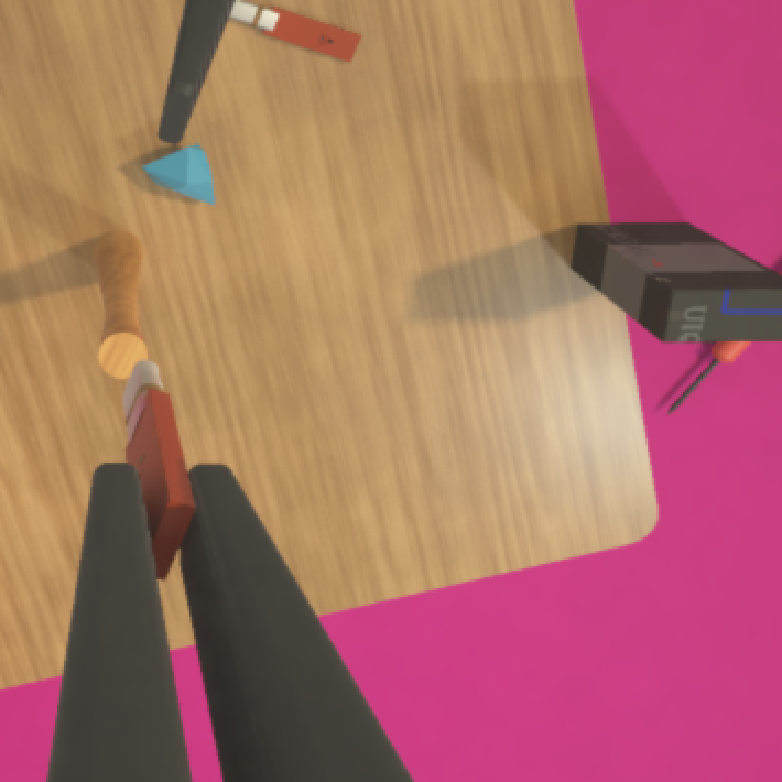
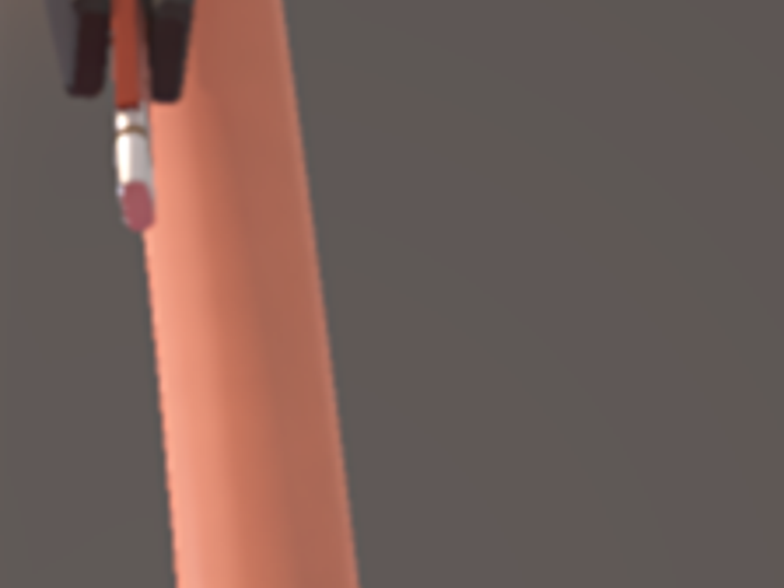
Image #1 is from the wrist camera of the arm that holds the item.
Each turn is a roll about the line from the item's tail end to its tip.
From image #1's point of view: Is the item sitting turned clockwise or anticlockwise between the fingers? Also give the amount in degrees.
Clockwise, 17°
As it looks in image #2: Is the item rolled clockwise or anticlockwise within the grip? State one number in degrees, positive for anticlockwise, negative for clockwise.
+17
